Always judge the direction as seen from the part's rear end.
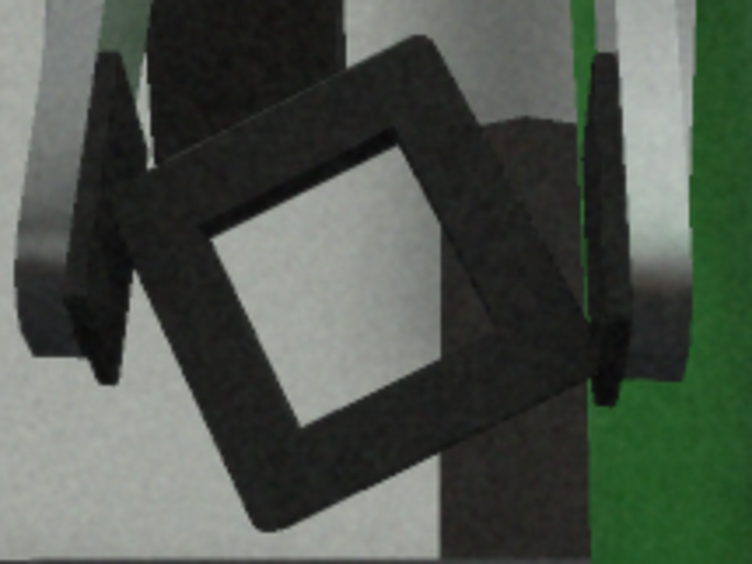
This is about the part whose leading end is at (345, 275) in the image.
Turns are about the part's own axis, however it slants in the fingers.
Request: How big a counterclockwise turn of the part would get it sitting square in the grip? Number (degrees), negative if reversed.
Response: 28.0
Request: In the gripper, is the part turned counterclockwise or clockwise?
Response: Clockwise
